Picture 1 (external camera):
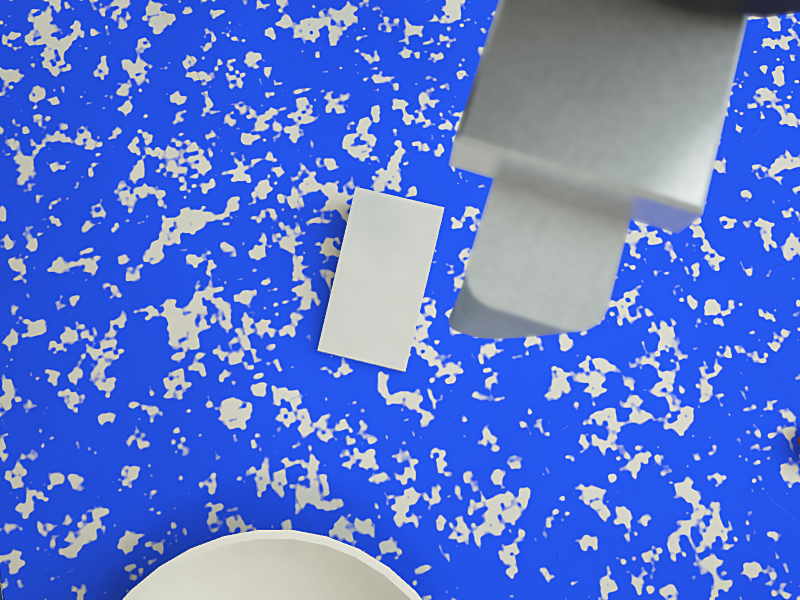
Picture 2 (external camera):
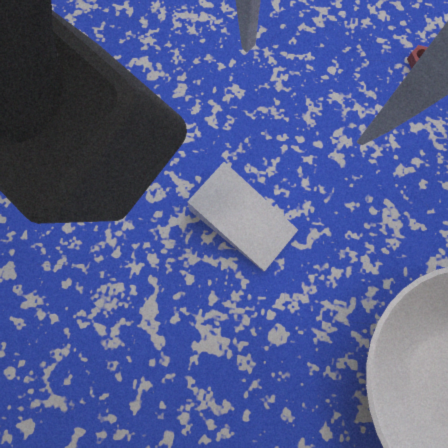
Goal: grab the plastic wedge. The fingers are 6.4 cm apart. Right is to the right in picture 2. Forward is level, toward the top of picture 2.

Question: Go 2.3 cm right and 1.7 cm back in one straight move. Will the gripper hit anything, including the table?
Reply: No
